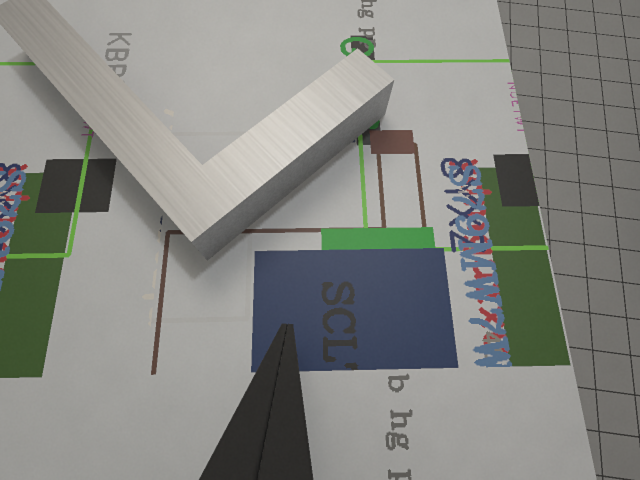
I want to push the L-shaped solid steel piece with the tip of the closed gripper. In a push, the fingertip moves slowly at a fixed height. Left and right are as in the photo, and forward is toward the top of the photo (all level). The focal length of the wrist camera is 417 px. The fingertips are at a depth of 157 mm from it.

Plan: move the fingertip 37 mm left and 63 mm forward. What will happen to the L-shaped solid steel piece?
It slides along with almost no turn.
